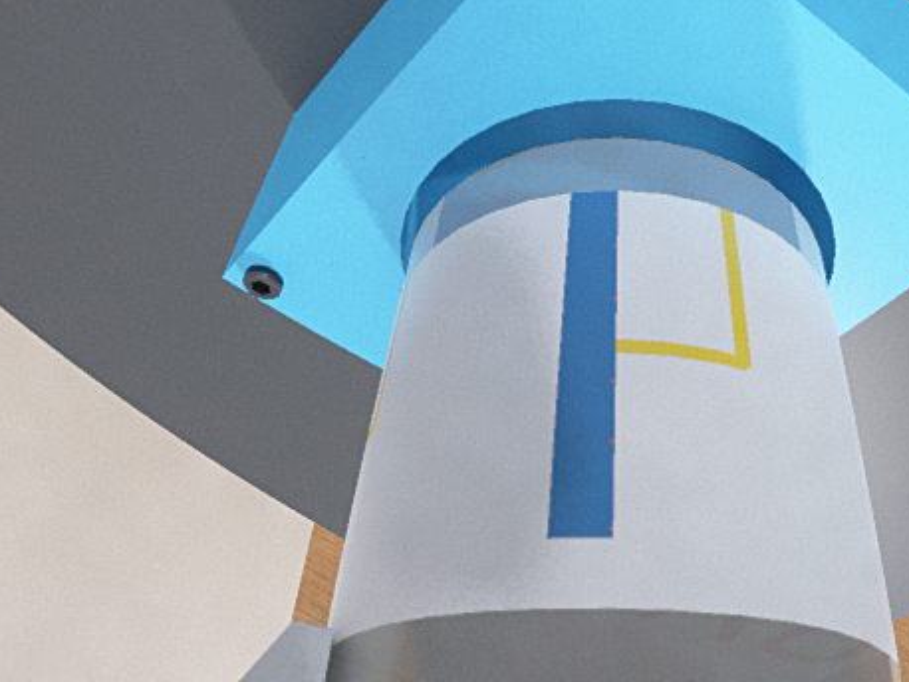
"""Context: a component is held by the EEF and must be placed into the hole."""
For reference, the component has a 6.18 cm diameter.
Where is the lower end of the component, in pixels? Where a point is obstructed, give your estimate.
(615, 288)
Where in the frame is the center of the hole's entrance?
(617, 273)
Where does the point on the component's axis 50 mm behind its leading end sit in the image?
(611, 592)
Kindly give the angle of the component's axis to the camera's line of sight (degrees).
47 deg
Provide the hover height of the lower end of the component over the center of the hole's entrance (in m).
0.002 m
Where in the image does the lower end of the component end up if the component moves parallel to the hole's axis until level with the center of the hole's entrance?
(616, 276)
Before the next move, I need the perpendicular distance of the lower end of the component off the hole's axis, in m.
0.001 m
